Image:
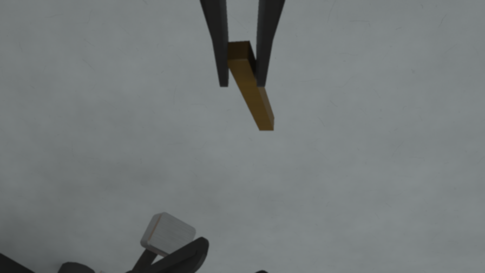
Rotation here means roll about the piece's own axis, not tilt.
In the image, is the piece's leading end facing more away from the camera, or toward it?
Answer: Away
